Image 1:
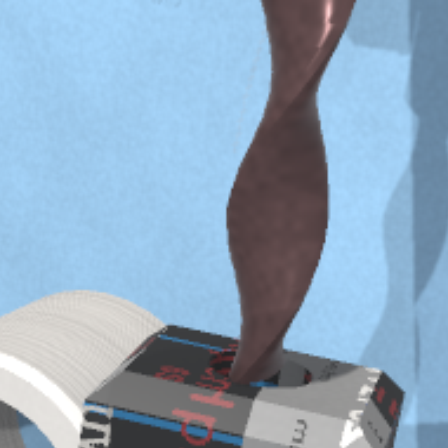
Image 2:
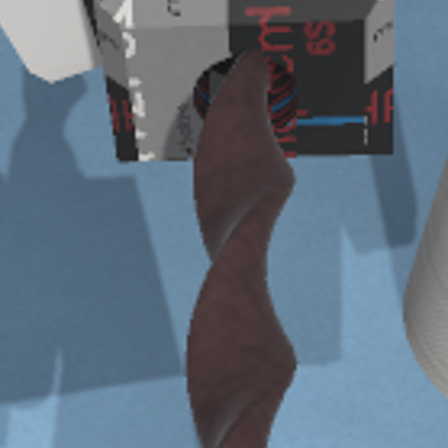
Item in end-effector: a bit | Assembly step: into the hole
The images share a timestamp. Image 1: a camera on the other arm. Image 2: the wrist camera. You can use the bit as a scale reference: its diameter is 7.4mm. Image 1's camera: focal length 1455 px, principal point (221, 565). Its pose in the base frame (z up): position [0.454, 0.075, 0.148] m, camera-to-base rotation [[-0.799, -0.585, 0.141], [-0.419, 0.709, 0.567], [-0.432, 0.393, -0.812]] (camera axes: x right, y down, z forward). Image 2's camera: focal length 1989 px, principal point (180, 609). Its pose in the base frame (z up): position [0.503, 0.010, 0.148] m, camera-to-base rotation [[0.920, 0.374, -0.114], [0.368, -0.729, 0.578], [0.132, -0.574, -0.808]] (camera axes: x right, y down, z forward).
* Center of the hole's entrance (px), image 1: (260, 369)
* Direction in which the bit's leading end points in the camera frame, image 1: [-0.11, 0.84, 0.52]
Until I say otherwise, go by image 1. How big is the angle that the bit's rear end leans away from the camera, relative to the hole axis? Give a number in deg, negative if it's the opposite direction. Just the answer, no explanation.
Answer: -6
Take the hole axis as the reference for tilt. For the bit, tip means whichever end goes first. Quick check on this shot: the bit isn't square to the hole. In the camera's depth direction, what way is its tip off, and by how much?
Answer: Away from the camera, 6°
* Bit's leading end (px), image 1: (257, 367)
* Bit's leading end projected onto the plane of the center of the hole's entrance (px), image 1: (256, 373)
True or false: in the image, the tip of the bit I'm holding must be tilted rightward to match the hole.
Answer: False
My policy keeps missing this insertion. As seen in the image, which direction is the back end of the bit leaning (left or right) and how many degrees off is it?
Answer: Left, 2 degrees
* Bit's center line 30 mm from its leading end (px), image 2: (241, 372)
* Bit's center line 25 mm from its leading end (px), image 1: (301, 28)
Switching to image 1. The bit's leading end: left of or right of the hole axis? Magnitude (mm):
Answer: 0 mm
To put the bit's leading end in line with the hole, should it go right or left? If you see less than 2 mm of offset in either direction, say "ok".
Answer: ok
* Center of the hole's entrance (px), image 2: (246, 97)
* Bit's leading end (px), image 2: (246, 89)
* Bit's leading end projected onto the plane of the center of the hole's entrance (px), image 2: (246, 84)
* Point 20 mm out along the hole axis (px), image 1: (305, 104)
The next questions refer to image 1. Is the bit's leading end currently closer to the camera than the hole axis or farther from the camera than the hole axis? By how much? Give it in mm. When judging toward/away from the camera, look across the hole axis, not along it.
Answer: Closer, 1 mm
